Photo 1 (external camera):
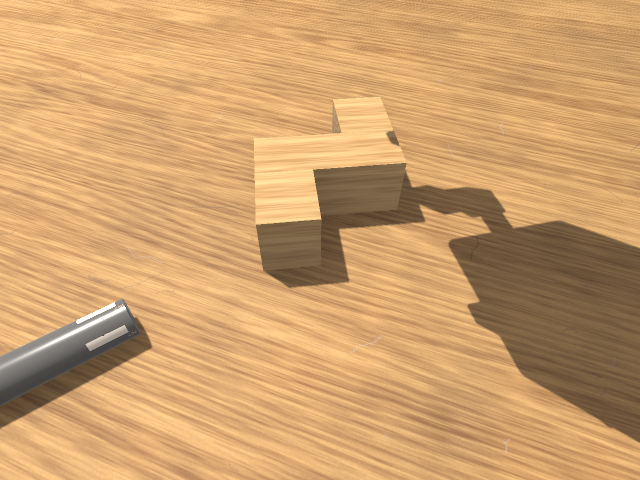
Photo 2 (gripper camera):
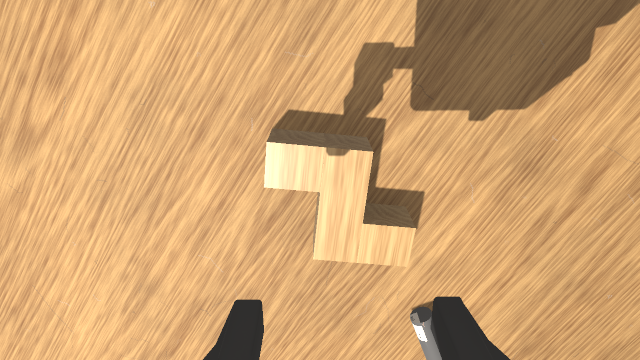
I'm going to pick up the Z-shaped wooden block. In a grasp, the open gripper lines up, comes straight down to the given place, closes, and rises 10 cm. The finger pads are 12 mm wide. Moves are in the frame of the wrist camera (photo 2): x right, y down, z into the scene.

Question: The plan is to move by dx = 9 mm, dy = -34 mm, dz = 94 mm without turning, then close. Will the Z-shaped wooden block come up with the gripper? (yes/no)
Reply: yes

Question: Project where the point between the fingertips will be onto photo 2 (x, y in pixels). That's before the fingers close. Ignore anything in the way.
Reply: (352, 204)

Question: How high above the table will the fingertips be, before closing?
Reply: 28 mm
